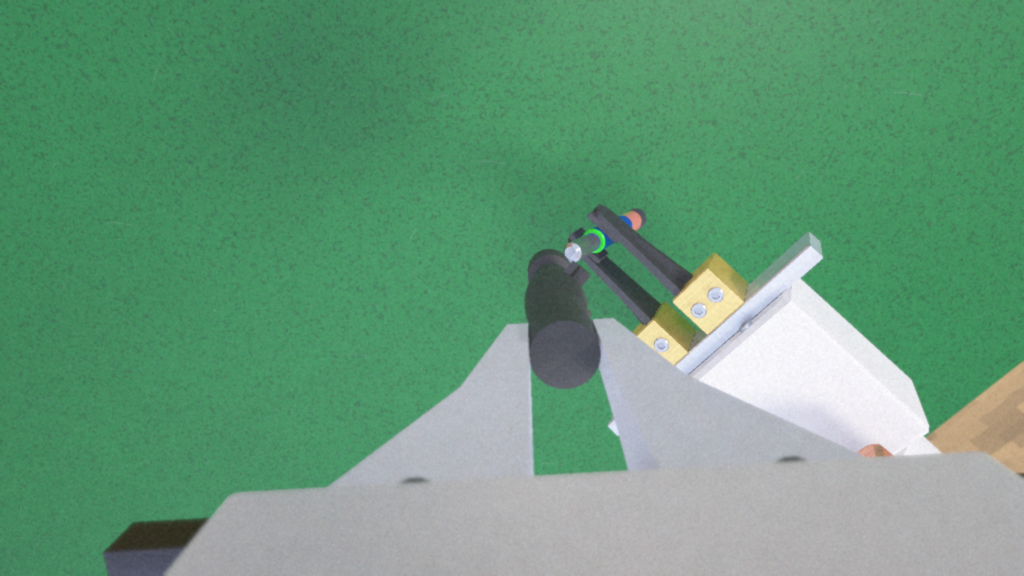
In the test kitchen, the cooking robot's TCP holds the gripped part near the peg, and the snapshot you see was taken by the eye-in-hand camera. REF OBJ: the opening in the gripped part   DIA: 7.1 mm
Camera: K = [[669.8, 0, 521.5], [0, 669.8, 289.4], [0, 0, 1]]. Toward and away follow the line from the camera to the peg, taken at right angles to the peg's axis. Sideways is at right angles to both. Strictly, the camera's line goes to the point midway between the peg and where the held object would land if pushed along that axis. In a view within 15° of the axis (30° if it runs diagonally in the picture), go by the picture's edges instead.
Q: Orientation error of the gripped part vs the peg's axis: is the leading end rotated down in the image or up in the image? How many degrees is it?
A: 11 degrees up
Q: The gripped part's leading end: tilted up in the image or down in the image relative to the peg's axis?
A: up
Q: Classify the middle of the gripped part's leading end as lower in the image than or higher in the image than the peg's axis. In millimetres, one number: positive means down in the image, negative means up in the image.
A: 1.4
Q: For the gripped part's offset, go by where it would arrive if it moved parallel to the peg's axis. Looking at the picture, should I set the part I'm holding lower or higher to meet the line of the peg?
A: higher
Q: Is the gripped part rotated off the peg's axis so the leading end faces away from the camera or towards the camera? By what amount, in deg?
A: 22 degrees away
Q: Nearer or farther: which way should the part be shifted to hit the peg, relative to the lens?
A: Nearer
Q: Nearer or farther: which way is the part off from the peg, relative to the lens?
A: Farther
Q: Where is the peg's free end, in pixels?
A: (570, 253)
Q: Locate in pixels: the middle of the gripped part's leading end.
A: (549, 269)
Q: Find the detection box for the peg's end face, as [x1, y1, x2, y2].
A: [564, 247, 576, 259]
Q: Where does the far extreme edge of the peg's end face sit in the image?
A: (565, 256)
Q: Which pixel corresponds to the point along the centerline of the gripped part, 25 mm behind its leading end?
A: (552, 288)
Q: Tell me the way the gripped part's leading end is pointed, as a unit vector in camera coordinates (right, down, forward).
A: [0.00, -0.23, 0.97]
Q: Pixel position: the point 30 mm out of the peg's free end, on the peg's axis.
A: (534, 272)
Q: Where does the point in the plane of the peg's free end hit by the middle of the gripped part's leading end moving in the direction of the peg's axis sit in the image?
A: (570, 258)
